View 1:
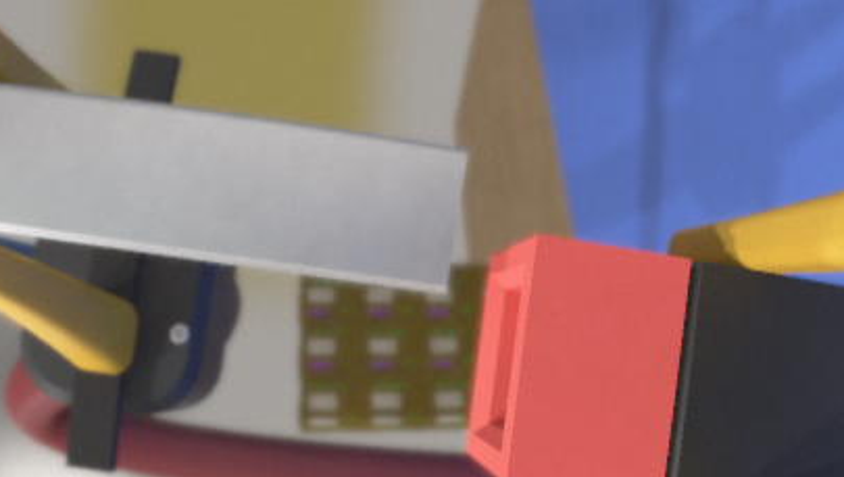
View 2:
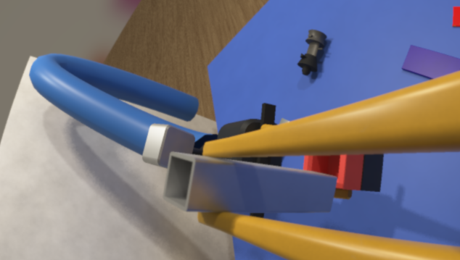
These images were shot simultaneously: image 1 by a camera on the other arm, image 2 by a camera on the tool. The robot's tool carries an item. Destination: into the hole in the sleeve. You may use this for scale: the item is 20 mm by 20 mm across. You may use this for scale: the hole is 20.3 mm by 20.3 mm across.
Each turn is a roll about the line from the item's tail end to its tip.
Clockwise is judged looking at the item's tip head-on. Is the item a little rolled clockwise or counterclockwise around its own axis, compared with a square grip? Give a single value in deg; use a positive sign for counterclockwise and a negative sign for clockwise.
9
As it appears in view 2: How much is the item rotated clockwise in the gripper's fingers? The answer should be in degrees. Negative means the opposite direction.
9
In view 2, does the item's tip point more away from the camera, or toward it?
away
